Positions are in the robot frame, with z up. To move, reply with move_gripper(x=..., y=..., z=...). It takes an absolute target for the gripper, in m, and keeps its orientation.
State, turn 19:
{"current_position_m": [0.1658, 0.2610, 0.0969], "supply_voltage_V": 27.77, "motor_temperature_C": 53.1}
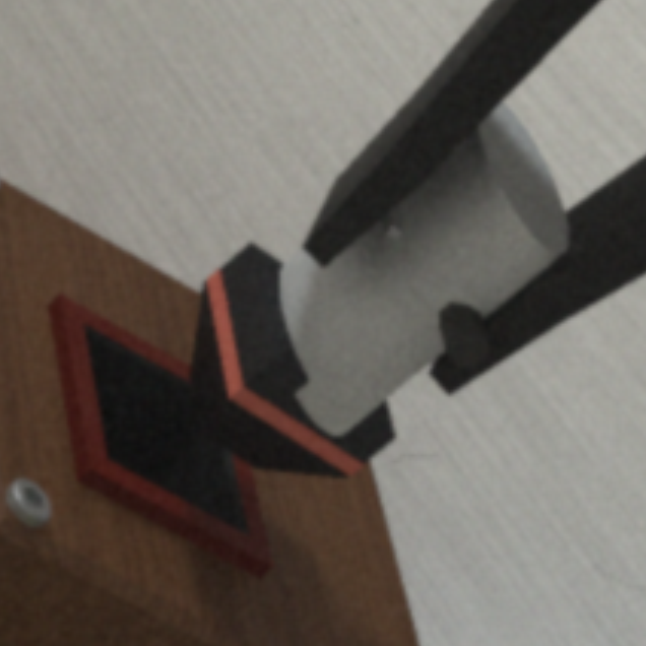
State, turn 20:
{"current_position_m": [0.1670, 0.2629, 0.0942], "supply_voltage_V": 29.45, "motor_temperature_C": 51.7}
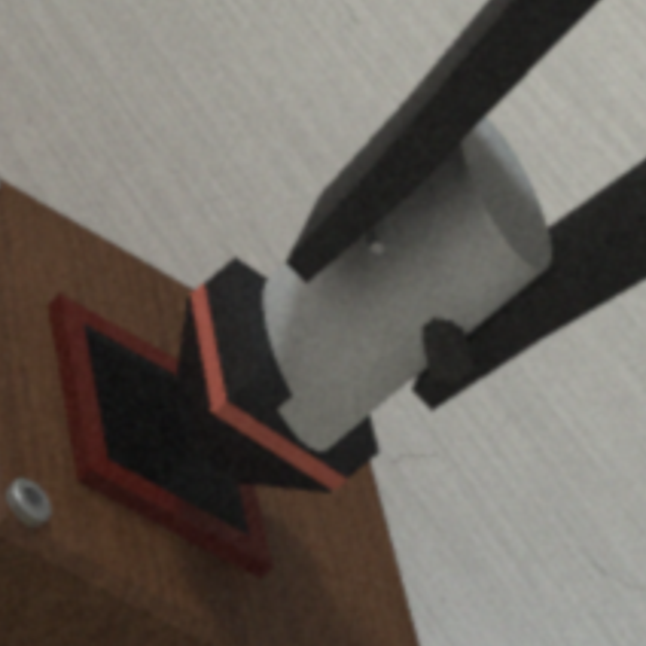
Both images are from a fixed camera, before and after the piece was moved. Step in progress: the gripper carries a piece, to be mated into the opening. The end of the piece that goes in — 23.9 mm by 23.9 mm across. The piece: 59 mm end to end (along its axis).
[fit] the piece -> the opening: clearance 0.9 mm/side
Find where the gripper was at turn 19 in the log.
[0.1658, 0.2610, 0.0969]
